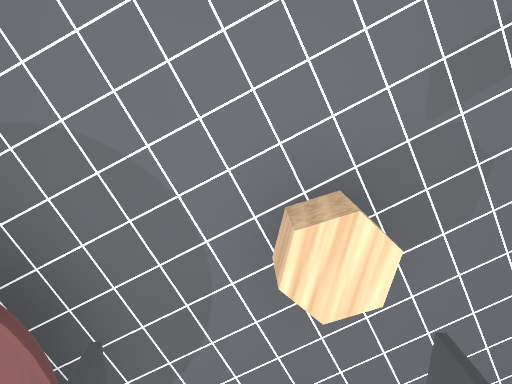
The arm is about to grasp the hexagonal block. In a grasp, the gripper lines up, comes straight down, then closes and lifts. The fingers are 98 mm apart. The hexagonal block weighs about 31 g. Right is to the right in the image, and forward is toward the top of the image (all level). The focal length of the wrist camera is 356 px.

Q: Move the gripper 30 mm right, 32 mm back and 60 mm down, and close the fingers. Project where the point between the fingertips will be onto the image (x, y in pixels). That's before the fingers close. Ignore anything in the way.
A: (319, 324)

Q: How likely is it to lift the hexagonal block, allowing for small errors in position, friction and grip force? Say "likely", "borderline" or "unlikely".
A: unlikely

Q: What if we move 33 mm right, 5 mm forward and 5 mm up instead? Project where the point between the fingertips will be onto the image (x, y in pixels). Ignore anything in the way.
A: (386, 360)

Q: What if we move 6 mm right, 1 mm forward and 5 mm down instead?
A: (287, 352)

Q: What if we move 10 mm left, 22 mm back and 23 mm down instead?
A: (238, 368)

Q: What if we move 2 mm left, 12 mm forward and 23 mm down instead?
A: (259, 289)

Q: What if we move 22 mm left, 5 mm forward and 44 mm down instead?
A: (209, 277)
